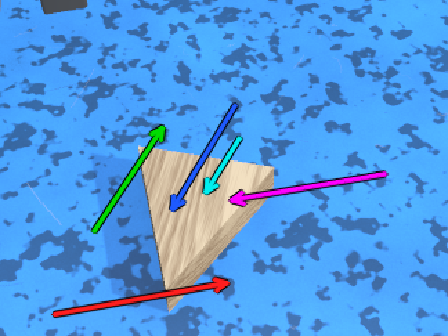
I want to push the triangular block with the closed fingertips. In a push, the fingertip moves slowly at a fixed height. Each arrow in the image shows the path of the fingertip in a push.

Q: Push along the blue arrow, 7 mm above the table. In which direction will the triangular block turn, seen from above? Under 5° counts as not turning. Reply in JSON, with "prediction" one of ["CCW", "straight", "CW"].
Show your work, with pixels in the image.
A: The push goes from (235, 105) to (172, 208).
In the image, it goes mostly down.
The center of mass is at (194, 210).
The push's line passes left of the center of mass.
Pushing down, left of the center of mass, turns it counterclockwise.
Answer: {"prediction": "CCW"}
